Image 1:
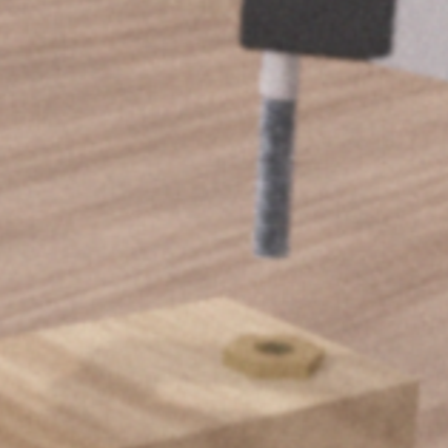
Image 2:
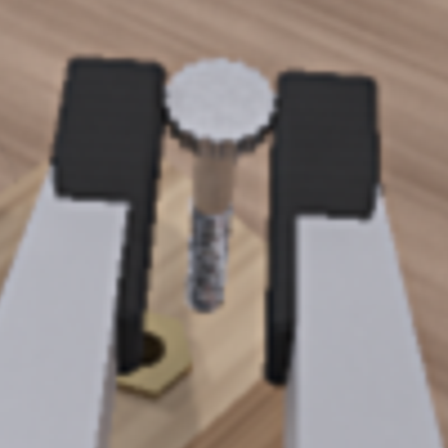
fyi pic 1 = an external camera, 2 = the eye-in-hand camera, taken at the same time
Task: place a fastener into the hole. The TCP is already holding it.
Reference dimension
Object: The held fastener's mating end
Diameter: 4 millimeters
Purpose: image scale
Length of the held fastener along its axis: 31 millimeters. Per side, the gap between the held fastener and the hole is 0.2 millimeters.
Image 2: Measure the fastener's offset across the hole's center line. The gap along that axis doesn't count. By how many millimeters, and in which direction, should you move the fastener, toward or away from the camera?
1.4 mm toward the camera
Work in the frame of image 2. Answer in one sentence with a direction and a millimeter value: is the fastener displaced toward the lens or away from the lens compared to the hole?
It is displaced 1.4 mm away from the lens.
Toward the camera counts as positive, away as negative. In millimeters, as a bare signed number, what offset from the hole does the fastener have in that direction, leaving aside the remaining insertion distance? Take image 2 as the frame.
-1.4
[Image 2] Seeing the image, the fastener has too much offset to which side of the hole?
The right
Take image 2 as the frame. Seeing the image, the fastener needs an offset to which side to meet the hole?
The left
